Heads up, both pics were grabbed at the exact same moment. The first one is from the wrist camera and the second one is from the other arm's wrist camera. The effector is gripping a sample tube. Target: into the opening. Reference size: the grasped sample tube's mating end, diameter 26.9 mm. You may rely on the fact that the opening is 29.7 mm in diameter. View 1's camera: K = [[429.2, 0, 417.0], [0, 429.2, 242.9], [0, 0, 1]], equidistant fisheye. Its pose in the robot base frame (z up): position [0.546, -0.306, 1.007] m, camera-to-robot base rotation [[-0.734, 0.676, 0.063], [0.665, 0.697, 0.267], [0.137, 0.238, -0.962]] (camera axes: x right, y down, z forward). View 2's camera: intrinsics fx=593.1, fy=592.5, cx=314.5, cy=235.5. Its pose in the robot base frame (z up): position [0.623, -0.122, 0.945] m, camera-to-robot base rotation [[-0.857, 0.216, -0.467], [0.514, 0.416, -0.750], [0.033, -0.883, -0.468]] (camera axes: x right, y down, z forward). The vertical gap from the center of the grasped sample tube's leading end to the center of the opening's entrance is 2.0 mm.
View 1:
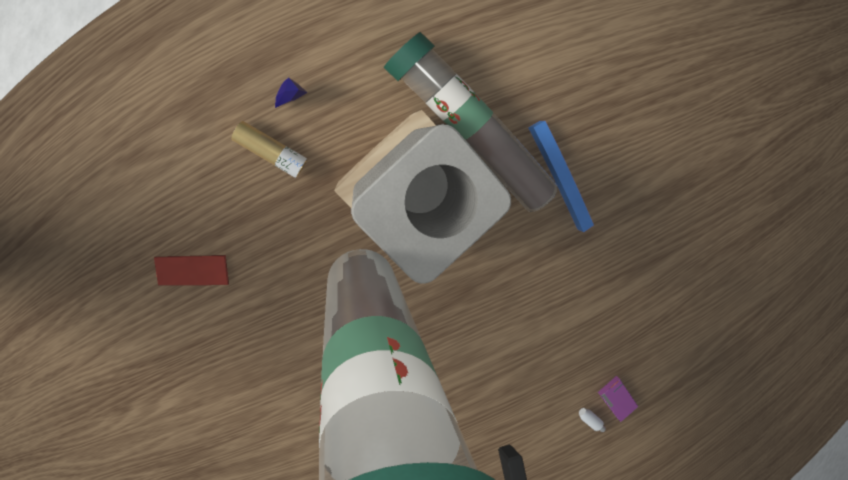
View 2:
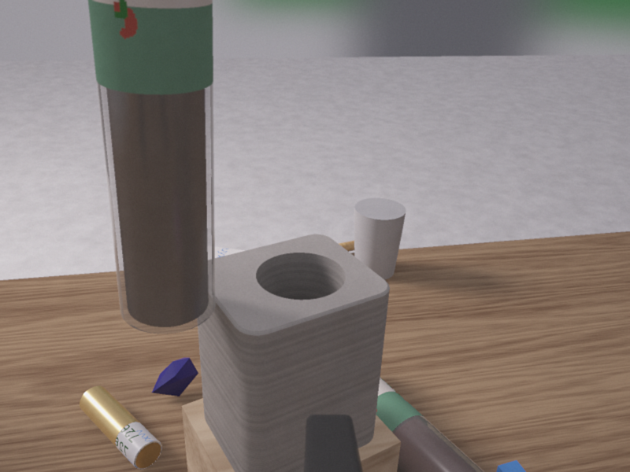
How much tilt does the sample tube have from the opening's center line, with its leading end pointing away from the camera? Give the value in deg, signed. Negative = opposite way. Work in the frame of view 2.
+0.7
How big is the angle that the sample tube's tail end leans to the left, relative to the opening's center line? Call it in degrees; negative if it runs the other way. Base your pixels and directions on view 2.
-2.1
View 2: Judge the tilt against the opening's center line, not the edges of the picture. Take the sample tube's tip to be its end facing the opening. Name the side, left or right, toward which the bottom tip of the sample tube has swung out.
left
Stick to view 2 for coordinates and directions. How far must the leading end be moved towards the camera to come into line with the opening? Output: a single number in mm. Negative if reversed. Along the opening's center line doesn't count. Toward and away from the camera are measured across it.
-18.7
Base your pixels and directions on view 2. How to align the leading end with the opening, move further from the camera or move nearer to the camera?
further
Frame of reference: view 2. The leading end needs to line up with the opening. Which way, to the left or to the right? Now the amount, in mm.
40.9 mm right
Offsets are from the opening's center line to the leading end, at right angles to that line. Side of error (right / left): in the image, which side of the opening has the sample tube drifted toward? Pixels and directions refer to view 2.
Left
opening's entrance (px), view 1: (441, 201)
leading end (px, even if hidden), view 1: (361, 281)
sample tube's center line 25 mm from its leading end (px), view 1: (364, 304)
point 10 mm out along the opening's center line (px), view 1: (447, 205)
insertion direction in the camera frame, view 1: [-0.14, -0.24, 0.96]
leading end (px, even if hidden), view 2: (168, 308)
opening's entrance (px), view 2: (300, 274)
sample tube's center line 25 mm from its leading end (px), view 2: (164, 232)
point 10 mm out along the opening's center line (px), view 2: (301, 248)
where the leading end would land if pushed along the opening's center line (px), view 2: (169, 313)
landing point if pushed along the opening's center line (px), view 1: (361, 279)
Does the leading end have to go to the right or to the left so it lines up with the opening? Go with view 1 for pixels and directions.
right
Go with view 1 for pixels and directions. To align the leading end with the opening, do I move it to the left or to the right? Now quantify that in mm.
32.7 mm right
